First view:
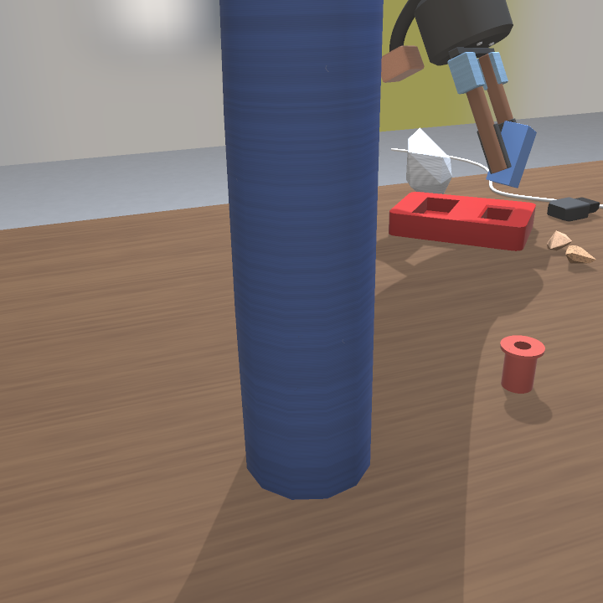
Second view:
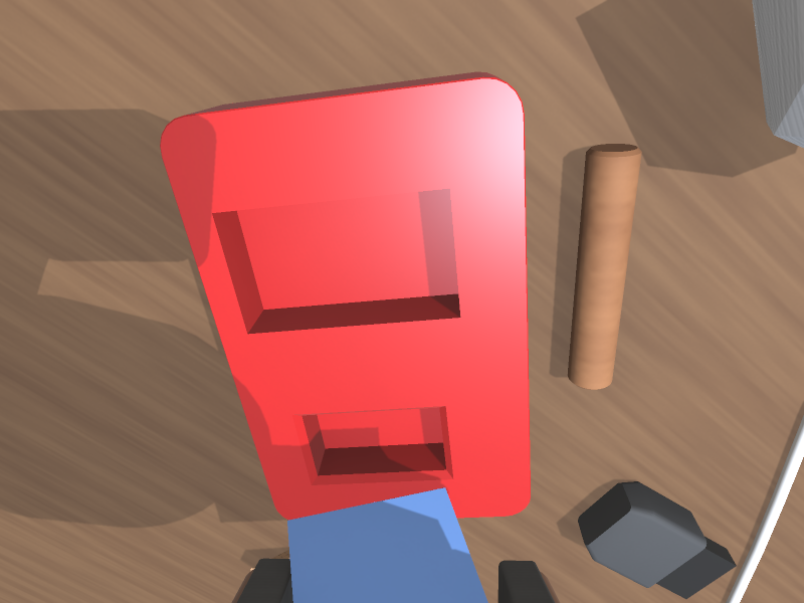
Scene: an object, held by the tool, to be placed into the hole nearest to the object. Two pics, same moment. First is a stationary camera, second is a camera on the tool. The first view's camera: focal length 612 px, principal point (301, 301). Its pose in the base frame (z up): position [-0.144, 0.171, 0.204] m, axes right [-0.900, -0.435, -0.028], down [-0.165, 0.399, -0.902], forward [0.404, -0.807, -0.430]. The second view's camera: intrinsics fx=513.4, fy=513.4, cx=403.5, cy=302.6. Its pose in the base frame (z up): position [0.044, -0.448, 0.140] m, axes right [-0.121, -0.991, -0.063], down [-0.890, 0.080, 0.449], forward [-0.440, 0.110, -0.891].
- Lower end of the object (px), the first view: (502, 183)
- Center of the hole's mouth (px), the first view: (496, 212)
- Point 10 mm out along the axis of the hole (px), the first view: (498, 202)
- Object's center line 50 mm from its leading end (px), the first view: (519, 130)
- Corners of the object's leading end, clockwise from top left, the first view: (485, 179), (508, 185), (517, 188), (496, 182)
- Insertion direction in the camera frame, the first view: [0.03, 0.90, 0.43]
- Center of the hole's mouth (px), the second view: (374, 447)
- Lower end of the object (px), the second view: (369, 529)
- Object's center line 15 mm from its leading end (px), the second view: (382, 588)
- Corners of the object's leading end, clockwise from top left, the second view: (287, 520), (445, 487), (439, 537), (296, 570)
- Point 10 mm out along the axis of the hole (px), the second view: (370, 472)
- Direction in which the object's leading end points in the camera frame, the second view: [-0.25, -0.55, 0.80]
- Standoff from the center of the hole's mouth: 28 mm
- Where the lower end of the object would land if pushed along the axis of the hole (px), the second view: (380, 451)
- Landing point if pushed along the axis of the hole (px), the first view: (498, 212)
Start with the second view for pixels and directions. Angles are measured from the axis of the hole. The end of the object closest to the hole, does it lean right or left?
It leans left.
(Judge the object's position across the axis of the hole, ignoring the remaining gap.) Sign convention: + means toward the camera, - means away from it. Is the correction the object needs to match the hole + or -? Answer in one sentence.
The correction is +.
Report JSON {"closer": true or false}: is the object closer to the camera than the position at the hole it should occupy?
{"closer": false}
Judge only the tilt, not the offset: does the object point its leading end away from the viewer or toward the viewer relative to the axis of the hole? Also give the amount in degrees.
Toward, 5.2°
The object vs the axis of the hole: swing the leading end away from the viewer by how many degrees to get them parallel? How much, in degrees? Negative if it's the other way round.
5.2
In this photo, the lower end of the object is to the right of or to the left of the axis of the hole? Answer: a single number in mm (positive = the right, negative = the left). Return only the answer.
2
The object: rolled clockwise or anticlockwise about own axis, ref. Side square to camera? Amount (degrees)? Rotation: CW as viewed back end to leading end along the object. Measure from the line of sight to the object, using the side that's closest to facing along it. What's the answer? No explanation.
Clockwise, 6.1°
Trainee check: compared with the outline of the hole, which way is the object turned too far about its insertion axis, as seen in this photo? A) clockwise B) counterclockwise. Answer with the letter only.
A
